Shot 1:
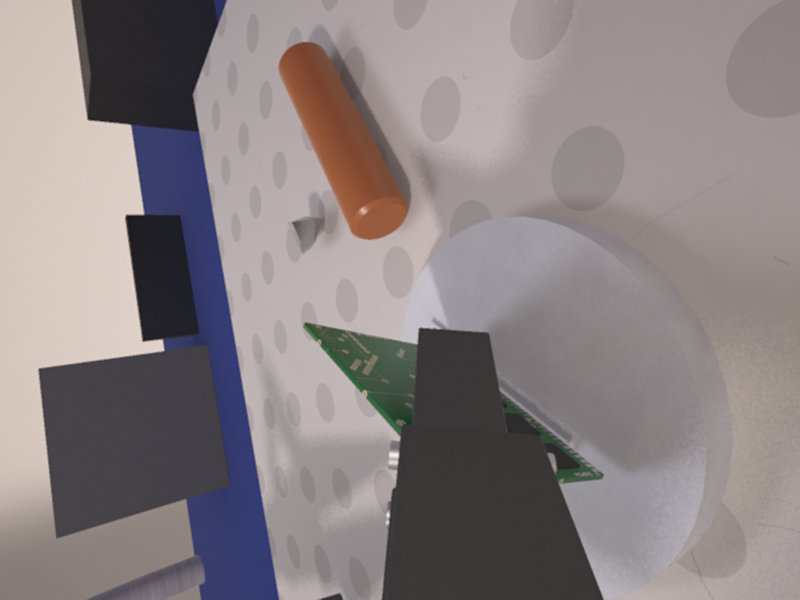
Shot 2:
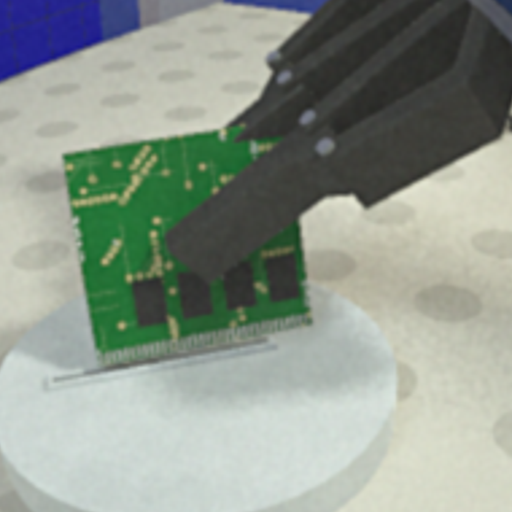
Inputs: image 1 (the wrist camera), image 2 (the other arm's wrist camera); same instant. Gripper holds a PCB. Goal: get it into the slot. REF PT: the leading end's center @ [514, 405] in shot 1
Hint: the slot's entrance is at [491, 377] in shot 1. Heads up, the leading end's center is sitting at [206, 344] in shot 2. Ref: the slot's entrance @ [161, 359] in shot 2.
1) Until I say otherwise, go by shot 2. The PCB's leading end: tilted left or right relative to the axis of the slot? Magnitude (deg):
Right, 2 degrees

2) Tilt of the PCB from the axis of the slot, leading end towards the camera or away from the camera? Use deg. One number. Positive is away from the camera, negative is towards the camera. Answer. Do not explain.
-18

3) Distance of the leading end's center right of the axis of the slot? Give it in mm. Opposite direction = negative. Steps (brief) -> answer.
Leading end at [206, 344], slot at [161, 359]
Gap along the axis ≈ 2.9 mm
Pushed straight in, it lands at [207, 352]
Its miss has a component of 46.8 px right
Scale that way ≈ 3.16 px/mm
Offset = 46.8 / 3.16 = 14.8 mm
Final answer: 14.8
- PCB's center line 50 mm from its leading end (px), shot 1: [408, 395]
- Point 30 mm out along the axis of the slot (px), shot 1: [425, 394]
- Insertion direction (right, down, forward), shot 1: [0.81, -0.09, 0.58]
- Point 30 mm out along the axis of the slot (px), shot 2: [150, 277]
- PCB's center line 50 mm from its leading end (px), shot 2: [183, 187]
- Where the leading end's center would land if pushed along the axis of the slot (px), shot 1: [520, 403]
